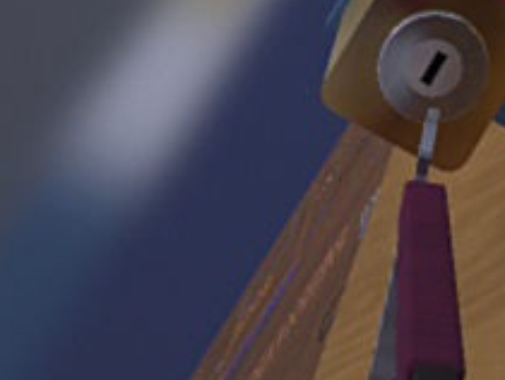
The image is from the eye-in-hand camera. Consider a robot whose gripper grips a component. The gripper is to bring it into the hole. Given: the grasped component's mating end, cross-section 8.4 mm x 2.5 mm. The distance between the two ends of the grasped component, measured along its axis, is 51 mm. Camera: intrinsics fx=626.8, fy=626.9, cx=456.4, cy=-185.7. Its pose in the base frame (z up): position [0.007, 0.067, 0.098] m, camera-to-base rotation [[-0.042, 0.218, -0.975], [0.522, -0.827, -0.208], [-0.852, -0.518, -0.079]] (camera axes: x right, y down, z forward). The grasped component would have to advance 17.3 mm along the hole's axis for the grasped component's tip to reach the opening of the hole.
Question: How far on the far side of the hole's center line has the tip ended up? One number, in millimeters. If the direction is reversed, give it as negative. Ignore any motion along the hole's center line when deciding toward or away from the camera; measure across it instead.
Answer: 2.4

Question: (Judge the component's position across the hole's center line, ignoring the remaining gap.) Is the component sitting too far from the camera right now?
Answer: Yes

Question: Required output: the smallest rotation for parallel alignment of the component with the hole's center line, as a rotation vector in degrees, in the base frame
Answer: [1, -3, 31]

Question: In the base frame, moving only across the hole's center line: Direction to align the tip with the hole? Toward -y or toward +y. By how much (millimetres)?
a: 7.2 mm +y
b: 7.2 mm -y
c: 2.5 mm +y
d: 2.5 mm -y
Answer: c

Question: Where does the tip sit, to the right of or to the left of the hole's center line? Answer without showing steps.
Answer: Left

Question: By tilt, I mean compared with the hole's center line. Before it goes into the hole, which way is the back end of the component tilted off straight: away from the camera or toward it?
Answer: The back end is tilted 27.8° away from the camera.

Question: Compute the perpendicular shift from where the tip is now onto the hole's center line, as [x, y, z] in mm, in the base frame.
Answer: [-0.6, 2.5, 0.5]

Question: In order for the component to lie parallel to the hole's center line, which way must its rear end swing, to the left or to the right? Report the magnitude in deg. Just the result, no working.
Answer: Right, 15.4°

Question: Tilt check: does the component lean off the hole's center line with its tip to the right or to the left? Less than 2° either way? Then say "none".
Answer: Right

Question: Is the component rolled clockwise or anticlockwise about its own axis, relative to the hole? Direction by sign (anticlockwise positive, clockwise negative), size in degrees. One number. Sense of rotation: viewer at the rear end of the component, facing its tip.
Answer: 20.2

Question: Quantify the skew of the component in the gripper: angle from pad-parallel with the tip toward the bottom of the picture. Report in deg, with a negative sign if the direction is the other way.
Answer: -30.5

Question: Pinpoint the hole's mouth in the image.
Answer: (433, 68)

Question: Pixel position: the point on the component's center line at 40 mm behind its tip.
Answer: (390, 326)

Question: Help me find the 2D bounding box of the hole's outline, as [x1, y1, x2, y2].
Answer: [419, 49, 448, 86]

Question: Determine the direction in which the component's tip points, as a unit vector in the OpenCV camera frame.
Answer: [0.15, -0.49, 0.86]

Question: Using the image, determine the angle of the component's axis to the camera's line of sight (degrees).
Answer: 55.8°

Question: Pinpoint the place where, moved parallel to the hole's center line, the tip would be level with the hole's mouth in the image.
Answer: (430, 78)

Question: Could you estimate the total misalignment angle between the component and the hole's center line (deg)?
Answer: 31.5°
